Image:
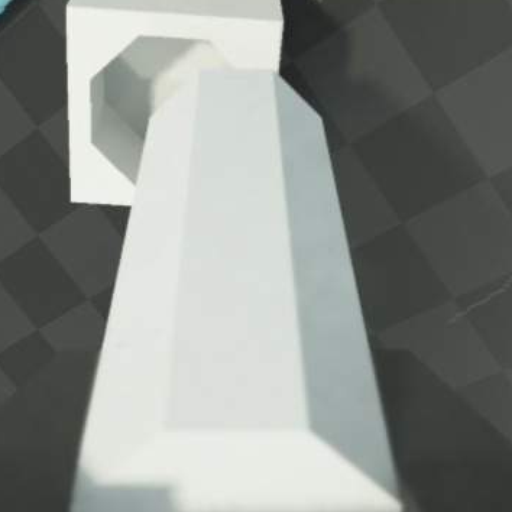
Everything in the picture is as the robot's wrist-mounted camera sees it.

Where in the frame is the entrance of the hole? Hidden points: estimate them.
[171, 117]
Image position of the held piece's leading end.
[235, 150]
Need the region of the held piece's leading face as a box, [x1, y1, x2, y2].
[150, 68, 320, 224]
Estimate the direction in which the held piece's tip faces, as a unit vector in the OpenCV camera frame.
[0.00, -0.53, 0.85]
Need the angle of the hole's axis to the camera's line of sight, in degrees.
22°
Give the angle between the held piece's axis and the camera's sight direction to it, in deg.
24°
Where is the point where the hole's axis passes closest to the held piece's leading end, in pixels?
[166, 147]
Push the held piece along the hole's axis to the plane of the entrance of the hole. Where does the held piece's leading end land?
[235, 119]
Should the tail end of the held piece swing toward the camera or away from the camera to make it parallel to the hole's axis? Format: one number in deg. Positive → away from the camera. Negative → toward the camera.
0
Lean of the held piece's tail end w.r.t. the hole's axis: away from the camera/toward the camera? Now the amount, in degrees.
0°
